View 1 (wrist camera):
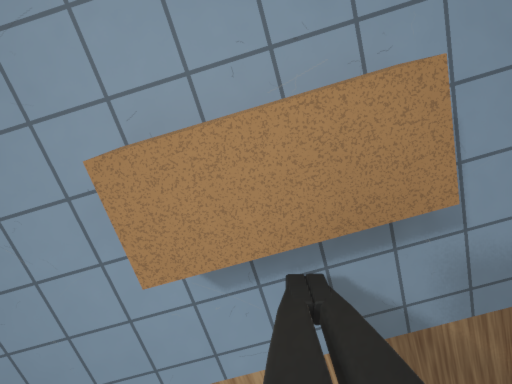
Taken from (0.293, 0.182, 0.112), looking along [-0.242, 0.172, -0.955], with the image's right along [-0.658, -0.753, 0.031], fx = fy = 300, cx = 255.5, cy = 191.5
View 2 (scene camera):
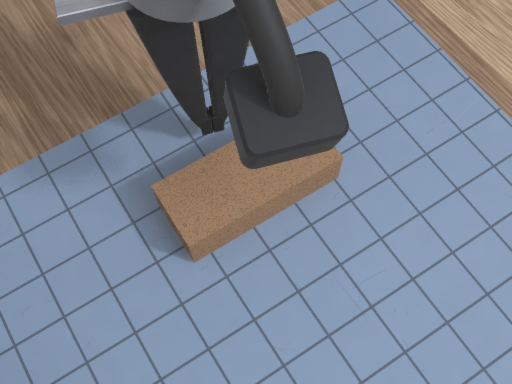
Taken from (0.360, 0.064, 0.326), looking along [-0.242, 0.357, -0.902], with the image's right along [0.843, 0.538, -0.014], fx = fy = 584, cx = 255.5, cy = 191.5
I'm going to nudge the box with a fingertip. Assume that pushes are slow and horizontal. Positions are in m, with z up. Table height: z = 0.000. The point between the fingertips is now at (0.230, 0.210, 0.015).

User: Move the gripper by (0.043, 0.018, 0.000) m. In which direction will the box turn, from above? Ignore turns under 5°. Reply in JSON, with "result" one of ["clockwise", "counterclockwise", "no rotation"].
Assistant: {"result": "clockwise"}

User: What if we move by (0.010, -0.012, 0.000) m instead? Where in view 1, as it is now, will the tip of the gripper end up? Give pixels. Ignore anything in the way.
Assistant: (313, 246)

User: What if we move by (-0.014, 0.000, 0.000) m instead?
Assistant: (326, 307)

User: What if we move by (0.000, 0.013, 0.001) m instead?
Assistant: (278, 304)

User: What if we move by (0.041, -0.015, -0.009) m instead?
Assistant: (263, 172)
